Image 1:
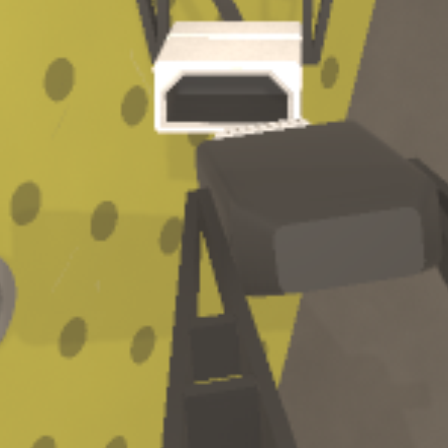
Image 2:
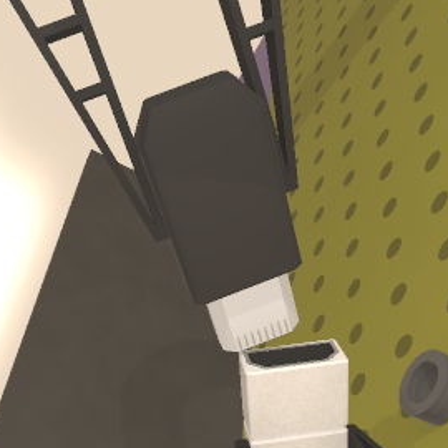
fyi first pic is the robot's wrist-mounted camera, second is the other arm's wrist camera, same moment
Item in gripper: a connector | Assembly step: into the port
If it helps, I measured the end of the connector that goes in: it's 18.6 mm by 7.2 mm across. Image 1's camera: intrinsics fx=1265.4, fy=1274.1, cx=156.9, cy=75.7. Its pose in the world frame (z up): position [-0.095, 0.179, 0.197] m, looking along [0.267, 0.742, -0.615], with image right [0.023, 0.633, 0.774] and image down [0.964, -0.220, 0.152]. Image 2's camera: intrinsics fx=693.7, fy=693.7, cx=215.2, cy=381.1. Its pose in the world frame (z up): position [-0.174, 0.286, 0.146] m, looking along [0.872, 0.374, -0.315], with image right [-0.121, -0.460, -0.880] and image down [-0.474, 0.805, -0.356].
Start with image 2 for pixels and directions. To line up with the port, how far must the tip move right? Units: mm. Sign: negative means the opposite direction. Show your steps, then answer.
Tip at (260, 334), port at (292, 355)
Gap along the axis ≈ 2.9 mm
Pushed straight in, it lands at (261, 345)
Its miss has a component of 30.5 px left
Scale that way ≈ 4.43 px/mm
Offset = 30.5 / 4.43 = 6.9 mm
Answer: 6.9
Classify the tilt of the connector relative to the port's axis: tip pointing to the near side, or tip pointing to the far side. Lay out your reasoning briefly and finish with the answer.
If it were straight, the connector would be seen about 65° from end-on
It's seen about 57° from end-on
Its back end leans 65 - 57 = 8° to the near side, so its tip points to the far side
Answer: far side
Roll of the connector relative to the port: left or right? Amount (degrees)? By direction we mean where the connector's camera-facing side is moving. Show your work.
Across its tip, its midline runs from (222, 349) to (298, 320)
Matched to the port, that would run from (222, 347) to (299, 322)
So it's rolled about 6° right
Answer: right, 6 degrees
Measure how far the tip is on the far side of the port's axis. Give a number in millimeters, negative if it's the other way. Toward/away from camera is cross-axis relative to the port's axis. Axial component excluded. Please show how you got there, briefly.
Image 2: tip at (260, 334), port at (292, 355)
Image 1: tip at (263, 146), port at (226, 99)
Let g be the gap along the axis, d the offset away from image 2's camera, and s the offset to the right in image 2
s ≈ -6.9 mm
In image 2 it looks 5.0 mm out along the axis: 0.89 g + 0.46 d + 0.01 s = 5.0
In image 1 it looks 5.7 mm out along the axis: 0.29 g + 0.95 d + 0.05 s = 5.7
Solving: g = 2.9 mm, d = 5.5 mm
Answer: 5.5
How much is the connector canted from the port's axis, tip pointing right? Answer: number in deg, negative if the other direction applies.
11
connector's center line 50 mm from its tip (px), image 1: (337, 236)
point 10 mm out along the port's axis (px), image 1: (222, 118)
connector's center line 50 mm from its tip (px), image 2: (197, 119)
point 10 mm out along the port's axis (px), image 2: (290, 314)
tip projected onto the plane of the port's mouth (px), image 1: (264, 140)
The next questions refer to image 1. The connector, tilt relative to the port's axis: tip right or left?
left
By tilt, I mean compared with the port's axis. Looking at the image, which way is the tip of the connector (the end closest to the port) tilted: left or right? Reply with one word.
left
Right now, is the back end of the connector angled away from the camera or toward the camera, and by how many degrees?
Toward the camera, 9 degrees
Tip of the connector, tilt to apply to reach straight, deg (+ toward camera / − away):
9°
